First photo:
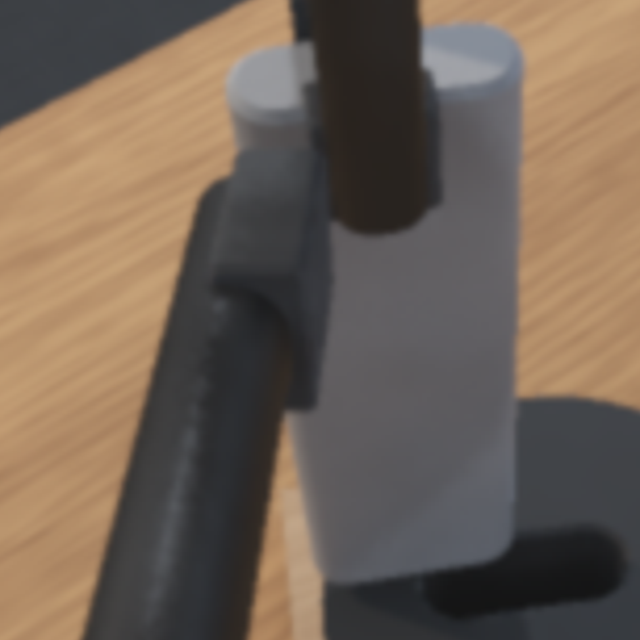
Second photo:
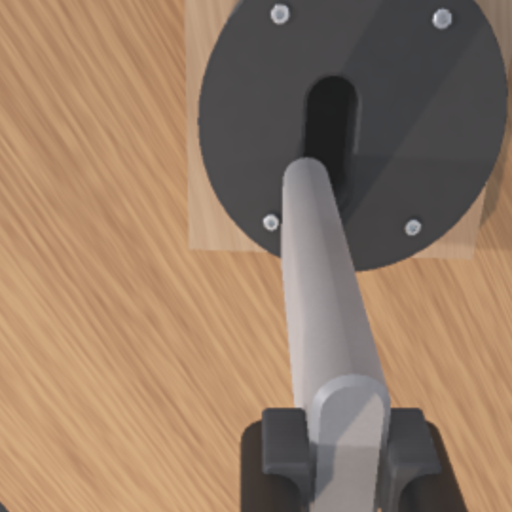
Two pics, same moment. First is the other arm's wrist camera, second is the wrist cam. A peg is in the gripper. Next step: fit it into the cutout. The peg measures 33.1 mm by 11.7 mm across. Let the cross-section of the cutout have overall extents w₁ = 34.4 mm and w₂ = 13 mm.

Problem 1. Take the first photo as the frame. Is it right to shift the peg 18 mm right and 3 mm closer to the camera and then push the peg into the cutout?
Not yet. Swing the peg's tail end 2° farther from the camera, pivoting on its tip. Then make that move, and slide it straight in.
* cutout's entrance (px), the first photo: (524, 571)
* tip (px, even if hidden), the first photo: (413, 543)
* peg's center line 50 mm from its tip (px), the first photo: (400, 380)
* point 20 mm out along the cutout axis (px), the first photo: (527, 509)
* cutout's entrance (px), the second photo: (329, 148)
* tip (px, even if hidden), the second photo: (303, 219)
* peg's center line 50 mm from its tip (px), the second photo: (316, 297)
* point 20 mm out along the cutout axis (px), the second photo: (333, 169)
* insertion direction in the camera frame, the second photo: [0.04, -0.56, 0.82]
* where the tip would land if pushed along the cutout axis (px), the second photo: (303, 215)
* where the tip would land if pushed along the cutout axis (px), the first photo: (413, 555)
